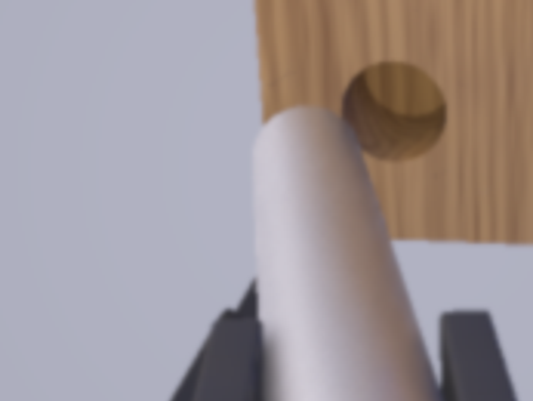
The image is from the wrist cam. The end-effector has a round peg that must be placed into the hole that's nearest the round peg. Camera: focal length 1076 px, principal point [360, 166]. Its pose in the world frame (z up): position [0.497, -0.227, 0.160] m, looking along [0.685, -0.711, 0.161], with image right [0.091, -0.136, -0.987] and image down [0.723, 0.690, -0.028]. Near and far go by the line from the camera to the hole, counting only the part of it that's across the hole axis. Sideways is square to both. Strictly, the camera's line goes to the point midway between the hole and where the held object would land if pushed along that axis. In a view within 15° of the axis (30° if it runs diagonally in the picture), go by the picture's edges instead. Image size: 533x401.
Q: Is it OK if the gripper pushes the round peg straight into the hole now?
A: Not yet. Tilt the round peg's tail end 13 degrees to the left and 8 degrees away from the viewer, pivoting on its tip. Move the round peg 11 mm to the right and 10 mm toward the viewer. Then push it straight in.
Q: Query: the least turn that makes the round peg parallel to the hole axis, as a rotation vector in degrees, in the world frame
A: [14, 6, -1]
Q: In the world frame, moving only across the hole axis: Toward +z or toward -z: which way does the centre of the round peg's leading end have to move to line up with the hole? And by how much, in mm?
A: 14 mm -z
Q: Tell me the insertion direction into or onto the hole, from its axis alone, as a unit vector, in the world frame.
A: [0.38, -0.93, 0.00]
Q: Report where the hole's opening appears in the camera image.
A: [393, 112]
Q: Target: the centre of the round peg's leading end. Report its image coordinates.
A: [306, 158]
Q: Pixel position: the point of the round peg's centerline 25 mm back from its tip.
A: [316, 209]
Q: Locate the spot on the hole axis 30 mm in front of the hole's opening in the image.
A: [370, 169]
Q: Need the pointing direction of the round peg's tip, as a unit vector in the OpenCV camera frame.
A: [-0.11, -0.34, 0.93]
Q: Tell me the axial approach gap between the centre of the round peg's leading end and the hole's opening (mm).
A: 15
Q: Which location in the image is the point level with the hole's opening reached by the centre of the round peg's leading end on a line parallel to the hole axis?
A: [322, 129]
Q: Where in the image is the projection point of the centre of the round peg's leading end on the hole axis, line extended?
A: [382, 139]
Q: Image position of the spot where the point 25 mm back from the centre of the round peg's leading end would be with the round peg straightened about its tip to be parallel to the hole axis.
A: [275, 213]
